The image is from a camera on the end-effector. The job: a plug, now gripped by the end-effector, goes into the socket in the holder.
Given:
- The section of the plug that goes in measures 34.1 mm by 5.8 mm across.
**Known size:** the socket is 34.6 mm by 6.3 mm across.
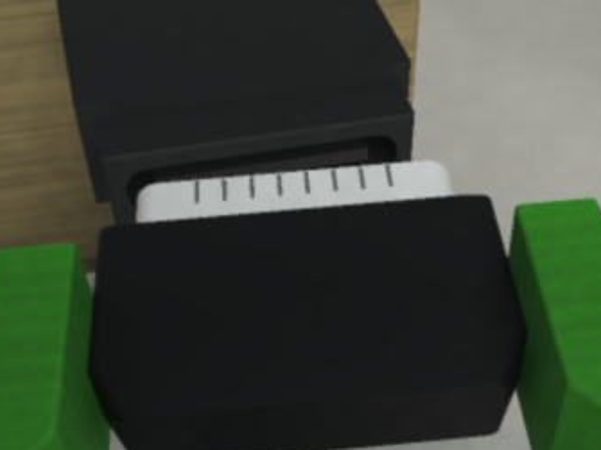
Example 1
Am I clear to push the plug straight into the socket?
No. Tilt the plug's tail end 10° to the right, pivoting on its leading end. Twist it 3° clockwise, as seen from its tail end. Move the plug 0.24 cm to the left and 0.77 cm further from the camera. Then slide it straight in.
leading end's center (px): (294,191)
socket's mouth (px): (265,173)
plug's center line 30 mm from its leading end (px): (314,407)
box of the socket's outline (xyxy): [123, 132, 397, 214]
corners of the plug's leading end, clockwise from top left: (134,183), (447,157), (444,199), (145,225)
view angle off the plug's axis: 40°
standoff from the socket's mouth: 1.49 cm
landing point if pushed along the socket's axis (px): (265,116)
